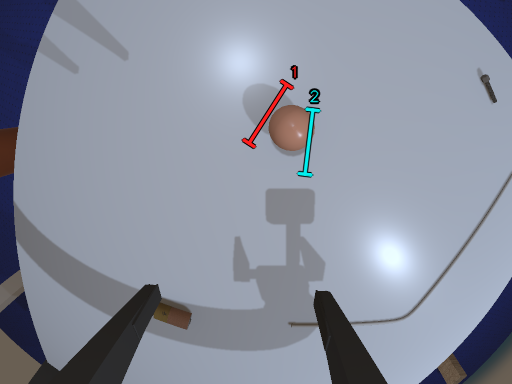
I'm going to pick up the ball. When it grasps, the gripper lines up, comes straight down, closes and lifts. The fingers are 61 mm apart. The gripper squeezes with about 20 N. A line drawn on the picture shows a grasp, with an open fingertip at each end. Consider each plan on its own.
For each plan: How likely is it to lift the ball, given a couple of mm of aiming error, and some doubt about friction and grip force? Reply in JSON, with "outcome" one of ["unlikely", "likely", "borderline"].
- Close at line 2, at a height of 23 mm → {"outcome": "unlikely"}
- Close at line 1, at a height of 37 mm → {"outcome": "unlikely"}
